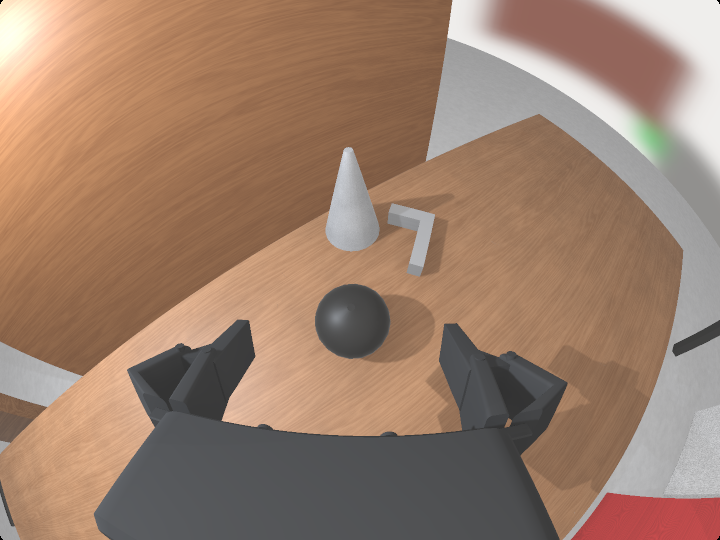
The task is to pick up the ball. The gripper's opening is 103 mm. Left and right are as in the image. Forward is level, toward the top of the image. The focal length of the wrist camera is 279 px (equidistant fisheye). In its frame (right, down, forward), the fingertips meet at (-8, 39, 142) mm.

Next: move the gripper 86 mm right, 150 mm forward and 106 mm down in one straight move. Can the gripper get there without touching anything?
Yes.

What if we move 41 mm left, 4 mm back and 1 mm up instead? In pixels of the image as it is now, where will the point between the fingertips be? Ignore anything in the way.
(268, 348)

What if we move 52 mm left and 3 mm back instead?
(250, 345)

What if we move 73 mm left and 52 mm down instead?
(250, 357)

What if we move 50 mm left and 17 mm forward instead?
(258, 312)

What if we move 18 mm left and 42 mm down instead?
(321, 358)

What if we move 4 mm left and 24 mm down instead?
(340, 353)

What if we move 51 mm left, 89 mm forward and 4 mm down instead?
(276, 217)

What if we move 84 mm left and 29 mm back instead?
(196, 384)
